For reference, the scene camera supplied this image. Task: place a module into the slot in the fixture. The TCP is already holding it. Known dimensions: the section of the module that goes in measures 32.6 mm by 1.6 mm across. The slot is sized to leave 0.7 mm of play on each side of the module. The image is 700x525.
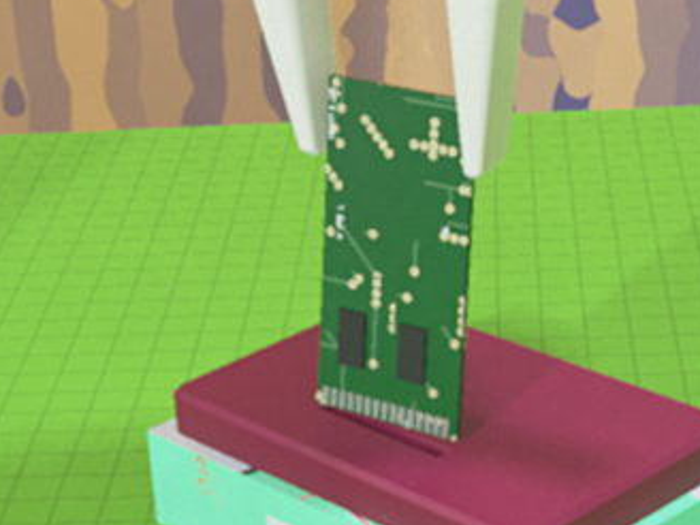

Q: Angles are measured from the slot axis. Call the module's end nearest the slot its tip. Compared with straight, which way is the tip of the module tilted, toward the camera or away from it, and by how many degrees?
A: Toward the camera, 4.6°
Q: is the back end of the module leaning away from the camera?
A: yes
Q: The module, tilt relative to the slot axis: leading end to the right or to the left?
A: left
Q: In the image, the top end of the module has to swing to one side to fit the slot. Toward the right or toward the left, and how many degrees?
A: Toward the left, 5.8°
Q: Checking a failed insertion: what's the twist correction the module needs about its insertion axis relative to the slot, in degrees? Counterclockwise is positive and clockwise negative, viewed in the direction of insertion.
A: -13.0°
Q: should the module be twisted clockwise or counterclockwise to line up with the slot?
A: clockwise
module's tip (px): [387, 420]
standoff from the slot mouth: 2.2 mm
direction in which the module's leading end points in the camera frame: [-0.03, 0.95, 0.31]
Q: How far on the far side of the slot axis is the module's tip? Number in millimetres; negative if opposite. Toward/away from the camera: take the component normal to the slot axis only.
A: -1.0
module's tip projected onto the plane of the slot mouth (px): [387, 430]
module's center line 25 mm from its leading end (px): [392, 301]
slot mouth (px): [382, 428]
